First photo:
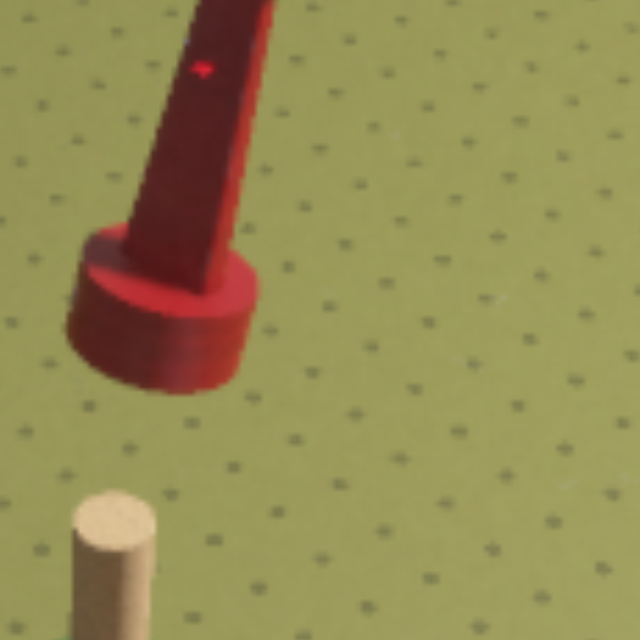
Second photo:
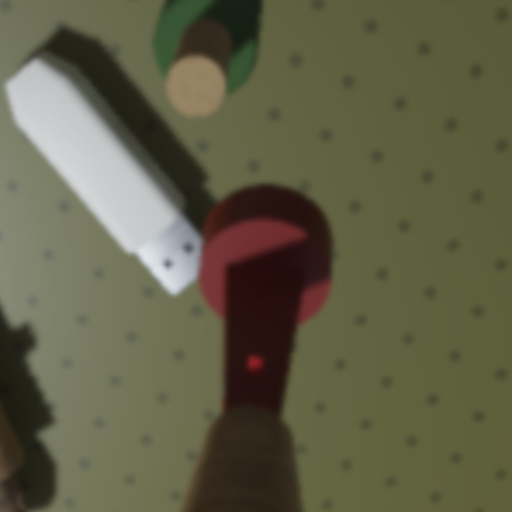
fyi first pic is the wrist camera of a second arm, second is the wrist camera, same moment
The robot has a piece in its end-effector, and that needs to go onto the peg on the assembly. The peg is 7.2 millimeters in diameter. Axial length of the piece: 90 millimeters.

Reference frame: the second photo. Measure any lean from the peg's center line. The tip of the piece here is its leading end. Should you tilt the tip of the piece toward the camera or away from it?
away

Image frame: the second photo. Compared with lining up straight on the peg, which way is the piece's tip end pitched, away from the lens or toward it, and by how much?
Toward the lens, 14°

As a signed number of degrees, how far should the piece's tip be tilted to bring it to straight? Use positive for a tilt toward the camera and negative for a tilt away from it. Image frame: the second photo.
-14°

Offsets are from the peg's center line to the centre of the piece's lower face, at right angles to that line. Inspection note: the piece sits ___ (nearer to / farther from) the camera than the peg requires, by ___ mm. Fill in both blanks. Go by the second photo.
Farther from, 16.9 mm

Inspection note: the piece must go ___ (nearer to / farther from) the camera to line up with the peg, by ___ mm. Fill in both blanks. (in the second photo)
Nearer to, 16.9 mm

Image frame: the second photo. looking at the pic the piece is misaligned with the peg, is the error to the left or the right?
to the right

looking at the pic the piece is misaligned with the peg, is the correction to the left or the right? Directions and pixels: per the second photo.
to the left
